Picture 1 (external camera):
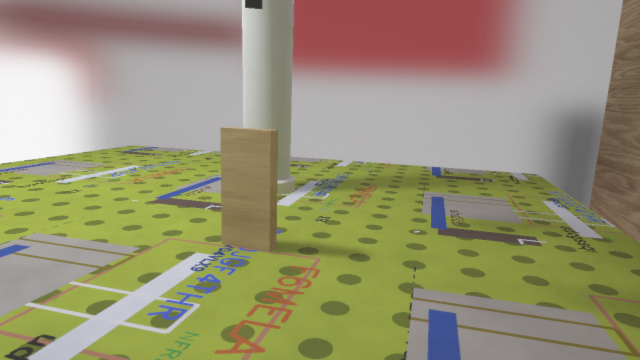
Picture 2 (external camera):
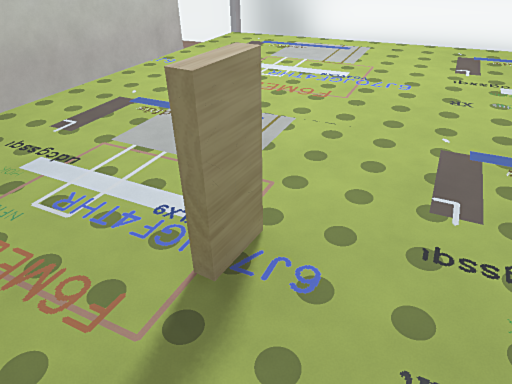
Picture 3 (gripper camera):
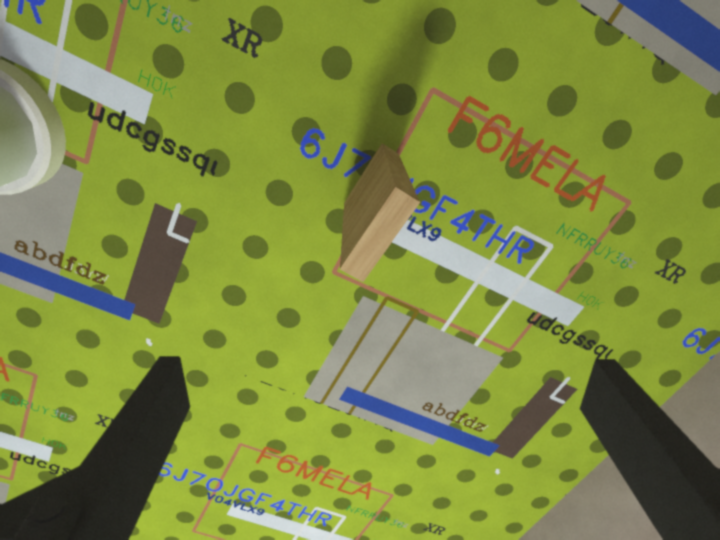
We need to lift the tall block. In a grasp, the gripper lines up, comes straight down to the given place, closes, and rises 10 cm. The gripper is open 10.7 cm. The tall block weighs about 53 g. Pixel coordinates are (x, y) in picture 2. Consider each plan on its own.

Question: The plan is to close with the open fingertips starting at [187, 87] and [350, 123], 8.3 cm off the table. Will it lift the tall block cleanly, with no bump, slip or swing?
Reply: Yes.

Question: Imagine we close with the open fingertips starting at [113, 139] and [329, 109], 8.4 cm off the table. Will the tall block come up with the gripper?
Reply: Yes

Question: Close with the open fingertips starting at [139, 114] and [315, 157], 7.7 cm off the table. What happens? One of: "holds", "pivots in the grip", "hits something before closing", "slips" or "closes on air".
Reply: holds

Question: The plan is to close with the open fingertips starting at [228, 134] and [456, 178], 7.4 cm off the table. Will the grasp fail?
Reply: Yes.

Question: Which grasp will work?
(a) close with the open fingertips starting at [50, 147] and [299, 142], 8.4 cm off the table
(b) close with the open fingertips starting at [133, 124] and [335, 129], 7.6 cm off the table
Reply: (b)

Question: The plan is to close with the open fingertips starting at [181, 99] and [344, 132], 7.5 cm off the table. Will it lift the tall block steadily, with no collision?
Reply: Yes

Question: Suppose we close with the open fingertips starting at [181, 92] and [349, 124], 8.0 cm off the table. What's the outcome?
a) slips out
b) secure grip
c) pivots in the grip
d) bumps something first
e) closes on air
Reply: b
